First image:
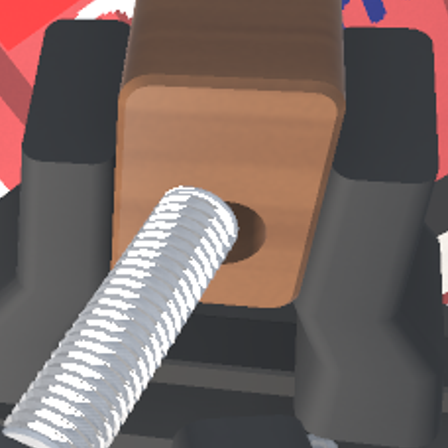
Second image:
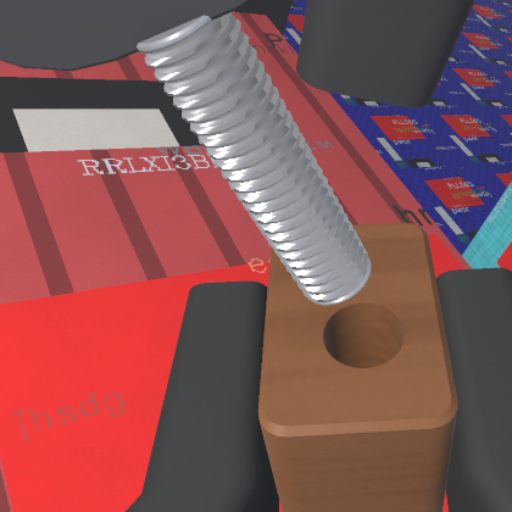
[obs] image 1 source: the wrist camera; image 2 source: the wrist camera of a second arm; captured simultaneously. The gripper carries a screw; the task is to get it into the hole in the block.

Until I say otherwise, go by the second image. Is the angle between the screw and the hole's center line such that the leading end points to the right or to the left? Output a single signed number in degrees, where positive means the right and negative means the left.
20
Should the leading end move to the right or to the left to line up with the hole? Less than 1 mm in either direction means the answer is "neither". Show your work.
Leading end at (338, 277), hole at (363, 334)
Gap along the axis ≈ 3.5 mm
Pushed straight in, it lands at (339, 299)
Its miss has a component of 22.1 px to the left
Scale that way ≈ 9.44 px/mm
Offset = 22.1 / 9.44 = 2.3 mm
So: Right
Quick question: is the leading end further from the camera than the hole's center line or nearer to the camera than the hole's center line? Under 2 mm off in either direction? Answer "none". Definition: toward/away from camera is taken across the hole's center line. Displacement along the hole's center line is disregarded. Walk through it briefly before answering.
The second image: leading end at (338, 277), hole at (363, 334)
The first image: leading end at (198, 219), hole at (221, 233)
Let g be the gap along the axis, d the offset away from the second image's camera, and s the offset to the right in the second image
s ≈ -2.3 mm
In the second image it looks 6.0 mm out along the axis: 0.61 g + 0.79 d + 0.02 s = 6.0
In the first image it looks -1.2 mm out along the axis: 0.7 g - 0.72 d + 0.04 s = -1.2
Solving: g = 3.5 mm, d = 4.9 mm
So: Further
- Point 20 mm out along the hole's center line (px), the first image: (210, 398)
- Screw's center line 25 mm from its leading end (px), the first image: (70, 413)
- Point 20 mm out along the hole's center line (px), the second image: (358, 182)
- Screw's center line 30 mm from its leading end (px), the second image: (181, 24)
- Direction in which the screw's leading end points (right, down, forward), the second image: [0.37, 0.67, 0.64]
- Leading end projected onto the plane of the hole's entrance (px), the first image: (200, 193)
